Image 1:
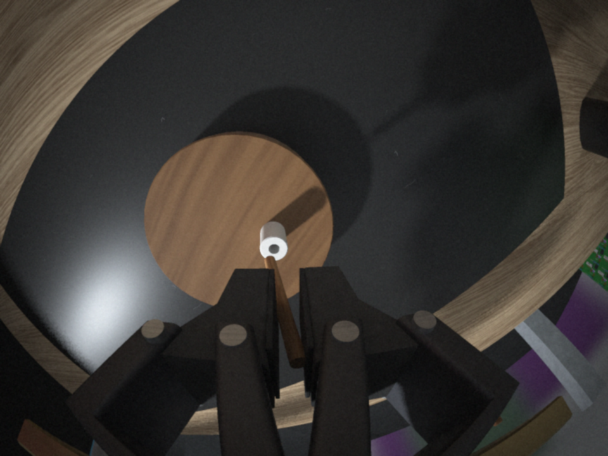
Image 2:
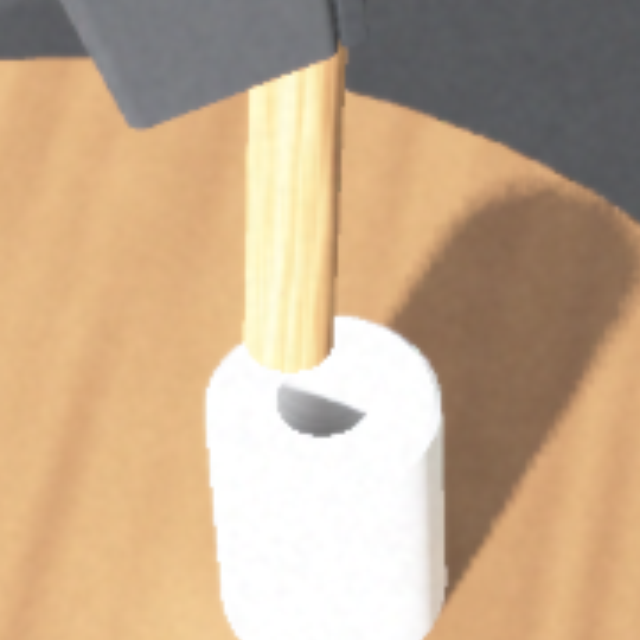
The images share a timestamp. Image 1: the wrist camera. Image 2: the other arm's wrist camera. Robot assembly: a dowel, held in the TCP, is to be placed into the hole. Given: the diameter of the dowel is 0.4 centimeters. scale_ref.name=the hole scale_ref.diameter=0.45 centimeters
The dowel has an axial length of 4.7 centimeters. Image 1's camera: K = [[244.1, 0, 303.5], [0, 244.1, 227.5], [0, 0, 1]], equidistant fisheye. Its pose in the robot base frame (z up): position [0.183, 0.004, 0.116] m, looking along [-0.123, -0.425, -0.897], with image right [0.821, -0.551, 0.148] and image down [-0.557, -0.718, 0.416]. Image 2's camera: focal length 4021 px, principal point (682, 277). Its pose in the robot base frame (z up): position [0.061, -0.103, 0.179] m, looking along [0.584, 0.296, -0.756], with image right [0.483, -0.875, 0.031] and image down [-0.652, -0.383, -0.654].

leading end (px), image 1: (269, 260)
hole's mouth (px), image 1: (274, 249)
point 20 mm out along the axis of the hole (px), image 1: (276, 280)
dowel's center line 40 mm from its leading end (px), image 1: (292, 340)
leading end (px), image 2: (289, 341)
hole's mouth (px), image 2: (323, 399)
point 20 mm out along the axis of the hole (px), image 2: (305, 102)
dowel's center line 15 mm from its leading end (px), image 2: (296, 88)
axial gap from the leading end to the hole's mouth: 6.3 mm
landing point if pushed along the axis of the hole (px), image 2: (295, 429)
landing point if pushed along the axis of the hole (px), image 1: (269, 251)
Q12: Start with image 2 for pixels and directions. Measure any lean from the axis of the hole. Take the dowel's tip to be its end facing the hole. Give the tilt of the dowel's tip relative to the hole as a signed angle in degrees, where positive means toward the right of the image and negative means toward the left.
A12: -4°
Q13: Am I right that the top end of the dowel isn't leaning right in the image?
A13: No
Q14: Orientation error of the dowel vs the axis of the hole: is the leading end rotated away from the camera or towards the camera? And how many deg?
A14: towards, 5 deg
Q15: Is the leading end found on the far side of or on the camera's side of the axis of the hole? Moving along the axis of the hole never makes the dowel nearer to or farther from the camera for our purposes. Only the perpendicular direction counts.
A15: camera's side
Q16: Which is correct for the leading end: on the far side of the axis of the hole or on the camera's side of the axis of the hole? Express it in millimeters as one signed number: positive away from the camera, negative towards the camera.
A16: -1.6
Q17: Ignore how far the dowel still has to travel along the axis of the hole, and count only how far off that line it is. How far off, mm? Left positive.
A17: 1.4 mm
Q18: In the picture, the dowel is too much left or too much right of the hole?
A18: Too much left
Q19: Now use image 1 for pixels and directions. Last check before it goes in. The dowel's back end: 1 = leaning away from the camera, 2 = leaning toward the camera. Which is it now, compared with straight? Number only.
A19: 2
